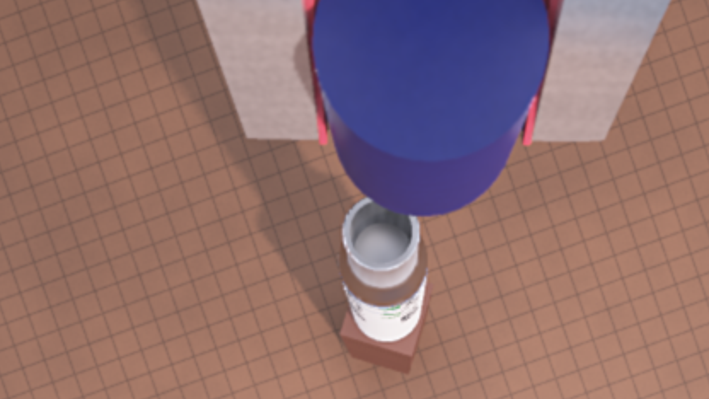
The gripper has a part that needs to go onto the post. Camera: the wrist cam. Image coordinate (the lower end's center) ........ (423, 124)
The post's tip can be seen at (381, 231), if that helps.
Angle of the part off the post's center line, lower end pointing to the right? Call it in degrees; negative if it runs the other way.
+0.1
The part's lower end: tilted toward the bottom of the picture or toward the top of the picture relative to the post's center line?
Up
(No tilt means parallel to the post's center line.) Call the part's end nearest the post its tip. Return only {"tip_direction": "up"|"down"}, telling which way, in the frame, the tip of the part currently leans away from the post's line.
{"tip_direction": "up"}
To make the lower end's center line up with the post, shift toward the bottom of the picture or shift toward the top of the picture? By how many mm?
Up, 10.4 mm
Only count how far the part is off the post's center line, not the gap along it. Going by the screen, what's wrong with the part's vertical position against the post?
It's low
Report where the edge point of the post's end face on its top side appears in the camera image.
(381, 192)
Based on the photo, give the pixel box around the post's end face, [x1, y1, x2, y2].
[342, 193, 419, 270]
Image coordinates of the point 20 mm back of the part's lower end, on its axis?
(430, 44)
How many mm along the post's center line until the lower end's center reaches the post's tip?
Hard to tell from nearly end-on: probably 78 to 98 mm. A look from the side would settle it.
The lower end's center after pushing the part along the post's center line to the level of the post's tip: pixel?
(410, 281)
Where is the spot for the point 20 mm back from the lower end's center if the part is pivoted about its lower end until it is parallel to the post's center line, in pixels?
(430, 34)
